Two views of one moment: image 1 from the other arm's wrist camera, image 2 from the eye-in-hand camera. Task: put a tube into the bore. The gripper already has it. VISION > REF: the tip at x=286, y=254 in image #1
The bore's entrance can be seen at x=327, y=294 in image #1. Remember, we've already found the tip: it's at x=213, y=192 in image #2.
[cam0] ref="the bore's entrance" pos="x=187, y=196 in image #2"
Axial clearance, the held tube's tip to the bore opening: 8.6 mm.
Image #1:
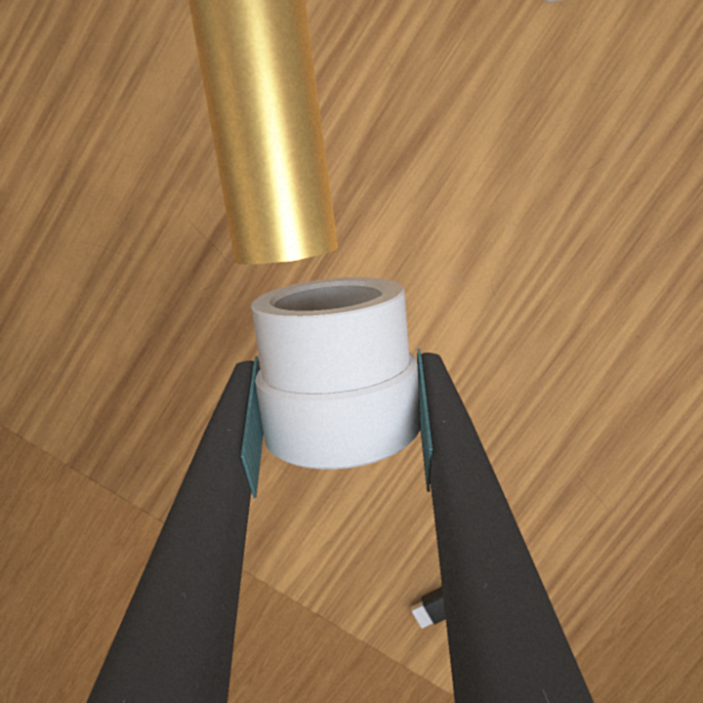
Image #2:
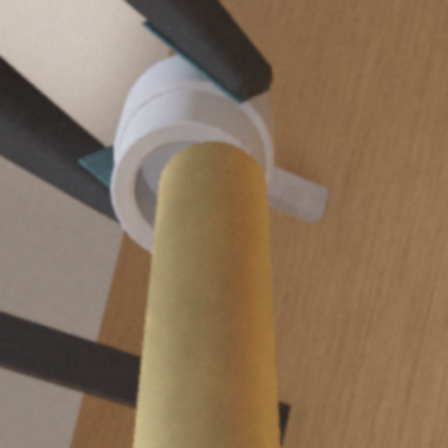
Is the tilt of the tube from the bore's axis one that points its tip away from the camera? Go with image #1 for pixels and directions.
no
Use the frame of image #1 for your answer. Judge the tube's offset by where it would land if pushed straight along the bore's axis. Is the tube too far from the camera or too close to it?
Too far from the camera, by 3.6 mm.
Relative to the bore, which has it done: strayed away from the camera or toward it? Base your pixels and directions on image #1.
away
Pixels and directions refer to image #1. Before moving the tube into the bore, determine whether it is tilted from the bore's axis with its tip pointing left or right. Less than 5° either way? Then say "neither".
neither
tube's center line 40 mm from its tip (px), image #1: x=253, y=43
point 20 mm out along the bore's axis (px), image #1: x=316, y=195
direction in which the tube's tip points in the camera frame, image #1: [0.13, 0.95, 0.27]
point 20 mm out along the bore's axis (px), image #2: x=178, y=247
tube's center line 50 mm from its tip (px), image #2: x=209, y=341
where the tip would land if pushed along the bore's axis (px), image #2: x=215, y=172
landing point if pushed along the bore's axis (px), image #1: x=292, y=294
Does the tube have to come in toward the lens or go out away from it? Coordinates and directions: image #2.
out
